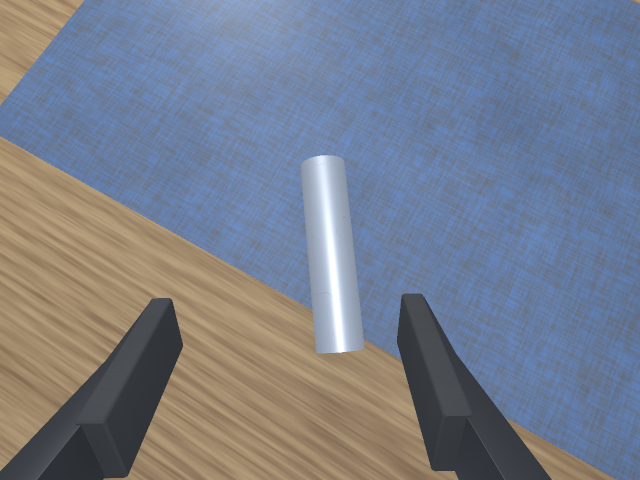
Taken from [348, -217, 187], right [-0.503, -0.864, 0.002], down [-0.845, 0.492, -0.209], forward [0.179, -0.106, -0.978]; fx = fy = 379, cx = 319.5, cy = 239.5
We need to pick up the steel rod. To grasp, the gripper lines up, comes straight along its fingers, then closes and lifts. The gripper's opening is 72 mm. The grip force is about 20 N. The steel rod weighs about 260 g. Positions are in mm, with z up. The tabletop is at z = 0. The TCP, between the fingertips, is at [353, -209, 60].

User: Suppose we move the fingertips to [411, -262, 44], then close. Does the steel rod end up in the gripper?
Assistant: No

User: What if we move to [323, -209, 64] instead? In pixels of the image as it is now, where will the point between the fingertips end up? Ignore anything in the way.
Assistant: [335, 406]

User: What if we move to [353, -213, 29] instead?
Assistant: [304, 315]

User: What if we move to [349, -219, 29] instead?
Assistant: [322, 315]
